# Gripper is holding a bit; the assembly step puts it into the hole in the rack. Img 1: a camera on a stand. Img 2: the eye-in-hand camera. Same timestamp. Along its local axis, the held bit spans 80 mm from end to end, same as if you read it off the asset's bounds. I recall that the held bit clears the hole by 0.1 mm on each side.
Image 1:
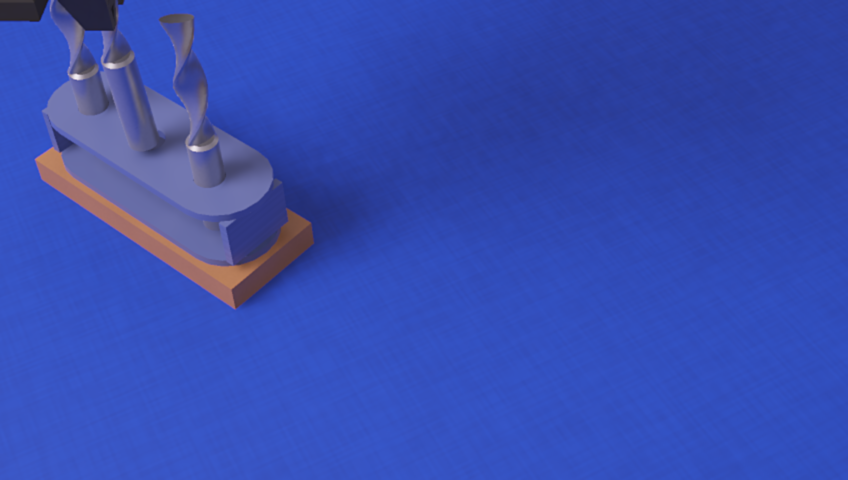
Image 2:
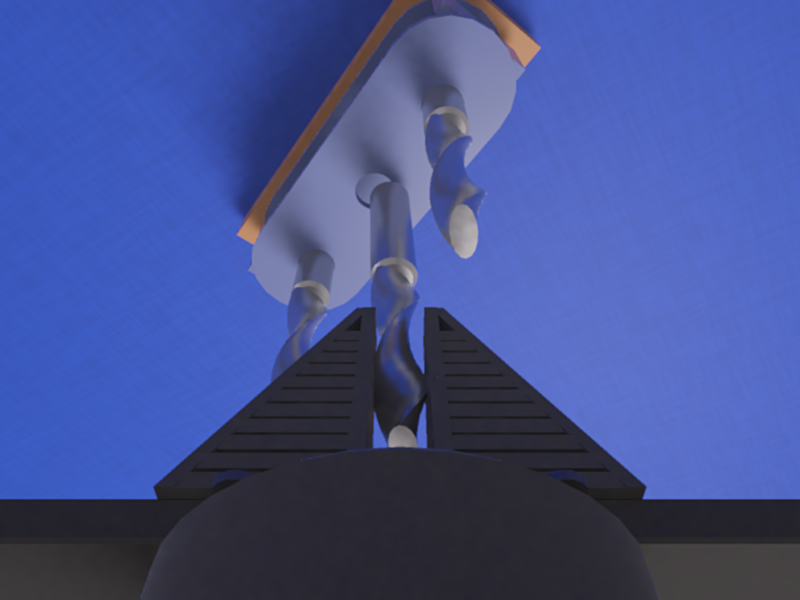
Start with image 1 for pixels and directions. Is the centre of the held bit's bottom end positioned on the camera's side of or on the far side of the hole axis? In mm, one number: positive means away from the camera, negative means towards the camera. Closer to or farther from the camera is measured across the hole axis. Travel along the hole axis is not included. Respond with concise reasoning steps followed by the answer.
Image 1: leading end at (144, 142), hole at (149, 140)
Image 2: leading end at (389, 197), hole at (374, 191)
Let g be the gap along the axis, d the offset away from image 1's camera, and s the offset to the right in image 1
s ≈ -1.7 mm
In image 1 it looks -0.4 mm out along the axis: 0.76 g + 0.65 d = -0.4
In image 2 it looks 3.8 mm across the axis (right is positive): -0.9 d - 0.43 s = 3.8
Solving: g = 2.4 mm, d = -3.4 mm
So: -3.4
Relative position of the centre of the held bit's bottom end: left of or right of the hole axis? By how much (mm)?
left, 1.7 mm
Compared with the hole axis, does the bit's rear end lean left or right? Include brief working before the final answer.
Leading end at (144, 142)
30 mm back along its center line: (121, 70)
If it were straight, that would be at (125, 67)
The difference has a component of 4.3 px left
At about 3.44 px/mm, that's 4.3 / 3.44 = 1.2 mm
Its rear end leans asin(1.2 / 30) = 2° that way, so its leading end points right
So: left
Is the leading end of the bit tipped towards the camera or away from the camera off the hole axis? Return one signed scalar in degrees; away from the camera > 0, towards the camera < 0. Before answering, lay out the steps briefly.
If it were straight, the bit would be seen about 49° from end-on
It's seen about 48° from end-on
Its rear end leans 49 - 48 = 1° towards the camera, so its leading end points away from the camera
So: 1
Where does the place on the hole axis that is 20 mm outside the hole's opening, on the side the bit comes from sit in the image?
(137, 91)
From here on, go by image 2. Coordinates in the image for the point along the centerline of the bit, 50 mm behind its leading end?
(396, 322)
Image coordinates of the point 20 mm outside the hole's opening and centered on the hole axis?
(372, 230)
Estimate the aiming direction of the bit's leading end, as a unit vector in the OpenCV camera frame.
[-0.04, -0.60, 0.80]
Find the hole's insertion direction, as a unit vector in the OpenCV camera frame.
[0.00, -0.58, 0.82]
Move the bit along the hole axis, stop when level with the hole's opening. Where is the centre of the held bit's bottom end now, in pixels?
(389, 193)
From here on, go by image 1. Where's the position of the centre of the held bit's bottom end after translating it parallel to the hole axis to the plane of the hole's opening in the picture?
(146, 147)
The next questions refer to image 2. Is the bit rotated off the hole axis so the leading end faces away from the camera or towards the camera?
towards
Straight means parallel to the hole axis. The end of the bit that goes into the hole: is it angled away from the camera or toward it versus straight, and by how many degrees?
Toward the camera, 2°
